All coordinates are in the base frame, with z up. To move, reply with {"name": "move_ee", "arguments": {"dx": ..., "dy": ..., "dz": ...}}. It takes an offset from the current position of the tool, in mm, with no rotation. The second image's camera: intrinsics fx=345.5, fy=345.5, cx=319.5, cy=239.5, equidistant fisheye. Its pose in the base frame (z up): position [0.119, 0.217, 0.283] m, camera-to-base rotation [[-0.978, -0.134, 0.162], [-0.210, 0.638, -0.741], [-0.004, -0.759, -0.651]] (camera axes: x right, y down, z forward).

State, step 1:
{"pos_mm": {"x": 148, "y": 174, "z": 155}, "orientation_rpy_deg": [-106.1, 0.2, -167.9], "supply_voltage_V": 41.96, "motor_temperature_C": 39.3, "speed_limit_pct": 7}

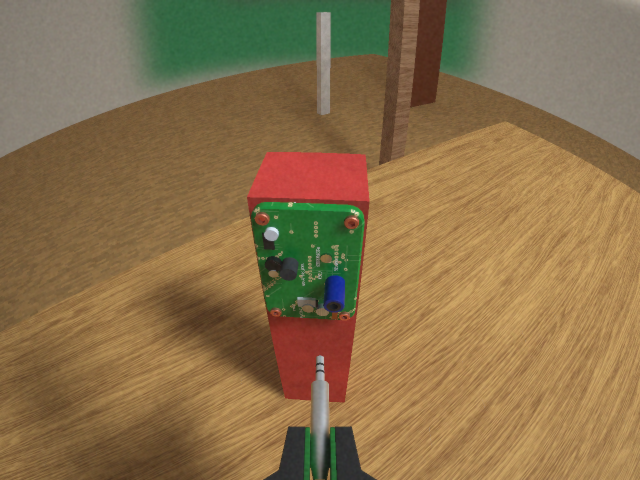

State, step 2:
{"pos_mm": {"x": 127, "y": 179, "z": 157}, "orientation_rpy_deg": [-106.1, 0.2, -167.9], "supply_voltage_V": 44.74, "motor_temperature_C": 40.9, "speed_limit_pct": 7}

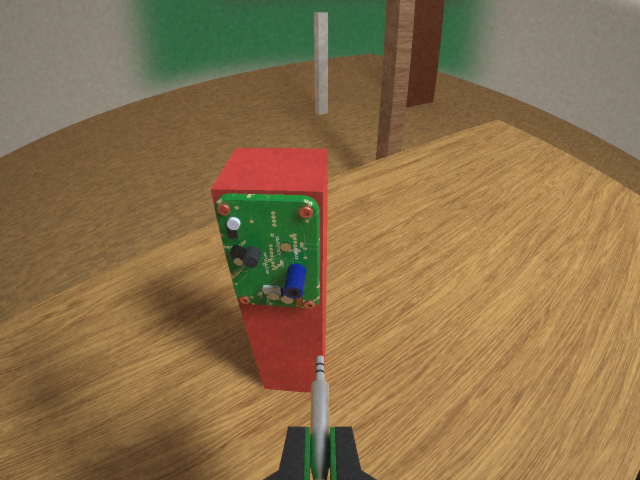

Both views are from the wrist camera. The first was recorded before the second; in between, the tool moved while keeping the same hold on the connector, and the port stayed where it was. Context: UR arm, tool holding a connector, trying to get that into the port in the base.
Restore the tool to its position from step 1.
{"name": "move_ee", "arguments": {"dx": 21, "dy": -5, "dz": -2}}
